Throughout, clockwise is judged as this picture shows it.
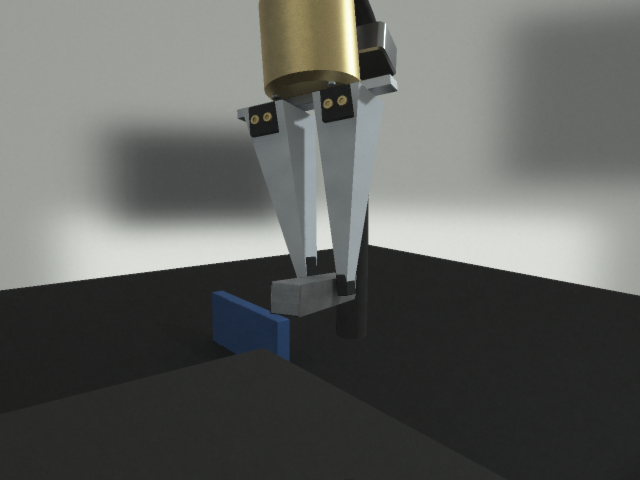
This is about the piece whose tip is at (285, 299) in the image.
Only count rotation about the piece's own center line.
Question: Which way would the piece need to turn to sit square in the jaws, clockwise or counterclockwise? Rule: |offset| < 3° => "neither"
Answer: counterclockwise
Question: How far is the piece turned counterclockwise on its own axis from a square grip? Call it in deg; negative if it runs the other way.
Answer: -9
